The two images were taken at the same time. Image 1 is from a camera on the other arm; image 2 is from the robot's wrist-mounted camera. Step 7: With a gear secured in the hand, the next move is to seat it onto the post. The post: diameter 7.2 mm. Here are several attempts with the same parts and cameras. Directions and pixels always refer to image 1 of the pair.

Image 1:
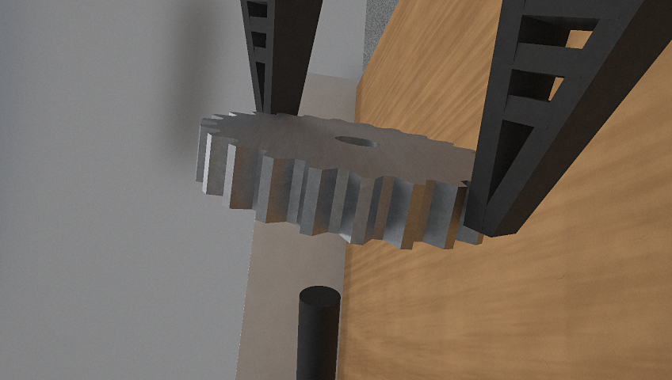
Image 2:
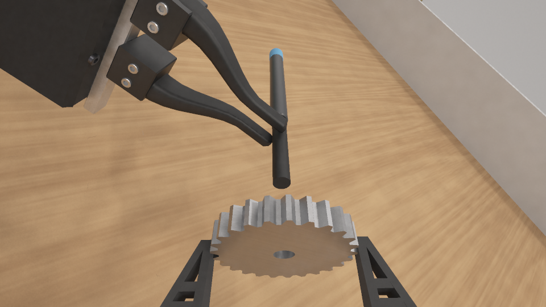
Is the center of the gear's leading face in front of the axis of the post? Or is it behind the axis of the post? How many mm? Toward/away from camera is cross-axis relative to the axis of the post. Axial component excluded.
Behind, 2.9 mm
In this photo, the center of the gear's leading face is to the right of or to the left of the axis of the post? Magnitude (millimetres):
Right, 3.9 mm
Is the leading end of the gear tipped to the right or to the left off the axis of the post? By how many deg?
Left, 6 deg
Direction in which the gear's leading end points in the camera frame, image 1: [-0.16, 0.95, 0.26]

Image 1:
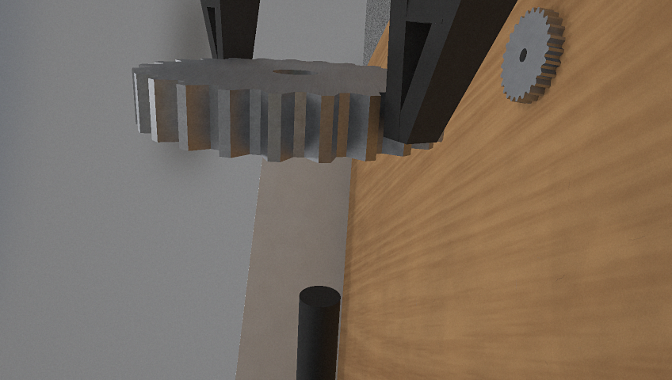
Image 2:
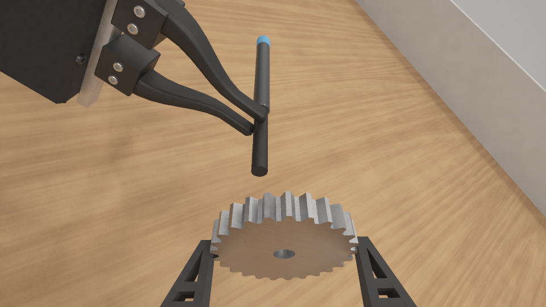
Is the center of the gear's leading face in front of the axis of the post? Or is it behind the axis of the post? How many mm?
Behind, 7.5 mm
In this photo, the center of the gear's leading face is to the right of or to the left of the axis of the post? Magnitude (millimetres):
Left, 5.6 mm
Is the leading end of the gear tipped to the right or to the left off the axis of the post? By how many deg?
0 deg
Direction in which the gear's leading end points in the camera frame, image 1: [-0.05, 0.95, 0.32]

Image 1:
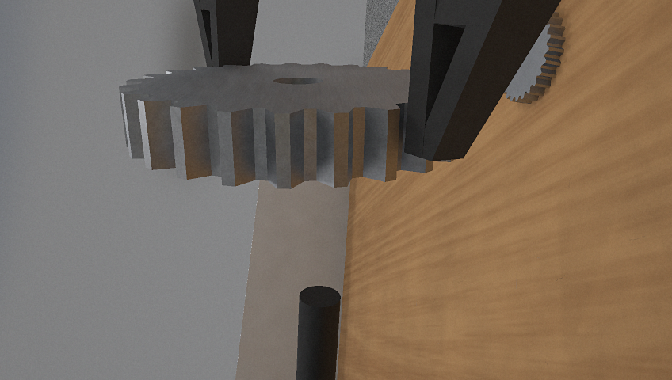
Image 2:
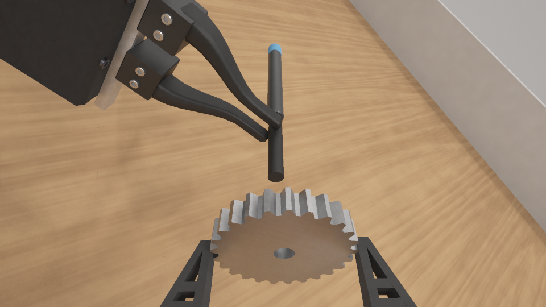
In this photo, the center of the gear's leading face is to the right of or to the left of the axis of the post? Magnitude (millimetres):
Left, 4.5 mm
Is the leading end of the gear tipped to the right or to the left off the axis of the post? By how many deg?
Right, 2 deg
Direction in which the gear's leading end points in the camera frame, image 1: [-0.01, 0.94, 0.34]

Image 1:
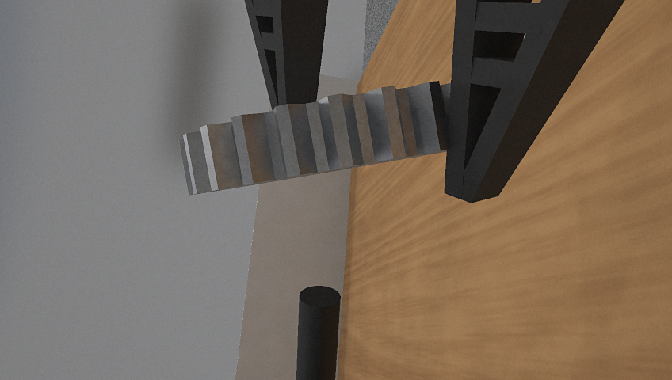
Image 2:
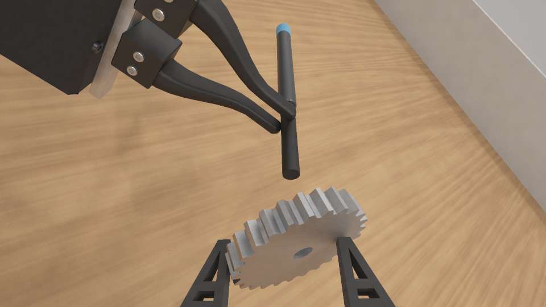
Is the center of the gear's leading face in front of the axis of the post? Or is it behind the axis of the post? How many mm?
Behind, 1.9 mm
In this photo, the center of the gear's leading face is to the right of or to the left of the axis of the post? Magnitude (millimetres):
Right, 3.1 mm
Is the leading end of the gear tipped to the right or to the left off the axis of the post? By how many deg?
Right, 13 deg
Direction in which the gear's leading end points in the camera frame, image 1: [0.17, 0.98, 0.03]

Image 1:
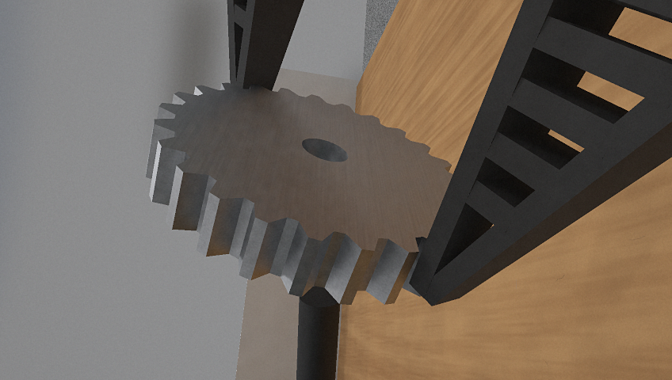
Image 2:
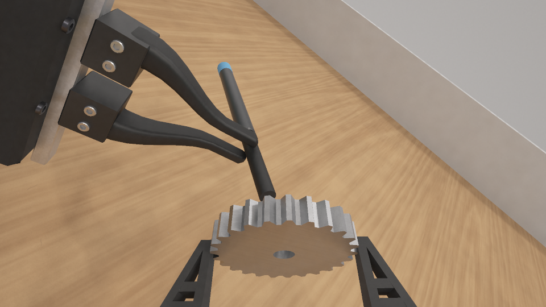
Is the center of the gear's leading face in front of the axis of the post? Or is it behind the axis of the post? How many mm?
In front, 0.6 mm
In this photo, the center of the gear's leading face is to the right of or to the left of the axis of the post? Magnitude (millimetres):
Left, 2.4 mm
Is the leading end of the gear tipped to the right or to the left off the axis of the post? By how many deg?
Left, 14 deg
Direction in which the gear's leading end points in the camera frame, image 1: [-0.30, 0.84, 0.45]
